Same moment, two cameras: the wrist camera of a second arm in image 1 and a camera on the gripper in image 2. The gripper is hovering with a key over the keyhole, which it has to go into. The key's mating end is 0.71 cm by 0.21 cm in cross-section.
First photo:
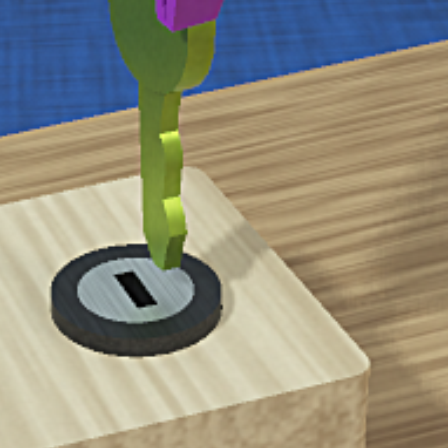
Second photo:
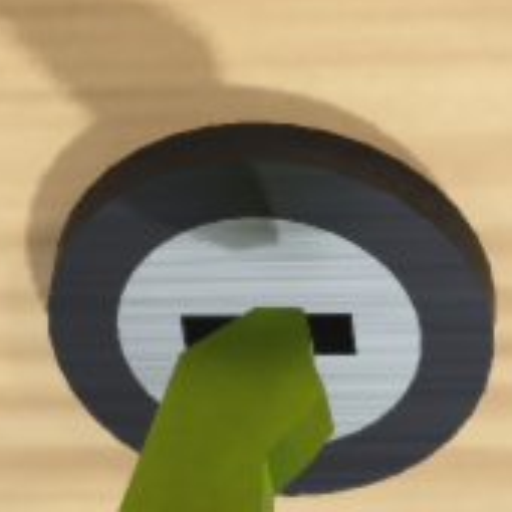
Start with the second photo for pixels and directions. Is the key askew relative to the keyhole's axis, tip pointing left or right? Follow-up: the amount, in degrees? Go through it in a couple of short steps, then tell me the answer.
Tip at [284, 327]
10 mm back along its center line: [224, 496]
If it were straight, that would be at [264, 507]
The difference has a component of 41.2 px left
At about 25.97 px/mm, that's 41.2 / 25.97 = 1.6 mm
Its rear end leans asin(1.6 / 10) = 9° that way, so its tip points right
=> right, 9°

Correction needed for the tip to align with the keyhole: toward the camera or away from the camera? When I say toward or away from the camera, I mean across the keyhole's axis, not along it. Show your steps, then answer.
The second photo: tip at [284, 327], keyhole at [268, 334]
The first photo: tip at [166, 265], keyhole at [135, 289]
Let g be the gap along the axis, d the offset away from the second photo's camera, and s the offset to the right in the second photo
s ≈ 0.6 mm
In the second photo it looks -0.4 mm out along the axis: 0.69 g + 0.73 d = -0.4
In the first photo it looks 3.5 mm across the axis (right is positive): -0.98 d + 0.18 s = 3.5
Solving: g = 3.1 mm, d = -3.5 mm
=> away

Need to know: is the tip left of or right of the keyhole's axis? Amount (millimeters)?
right, 0.6 mm

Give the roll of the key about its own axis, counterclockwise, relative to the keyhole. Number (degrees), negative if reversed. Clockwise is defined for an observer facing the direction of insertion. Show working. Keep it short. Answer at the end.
Across its tip, its midline runs from [259, 326] to [308, 327]
Matched to the keyhole, that would run from [259, 325] to [308, 329]
So it's rolled about 5° counterclockwise
=> 5
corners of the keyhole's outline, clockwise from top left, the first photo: [113, 275], [133, 270], [158, 304], [137, 309]
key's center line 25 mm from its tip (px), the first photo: [160, 52]
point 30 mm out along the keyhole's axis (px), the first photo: [130, 51]
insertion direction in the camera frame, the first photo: [0.10, 0.86, 0.51]
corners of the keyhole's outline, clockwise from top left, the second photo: [179, 313], [351, 311], [357, 354], [186, 356]
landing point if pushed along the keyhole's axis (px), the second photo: [289, 275]
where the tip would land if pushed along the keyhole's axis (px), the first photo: [167, 289]
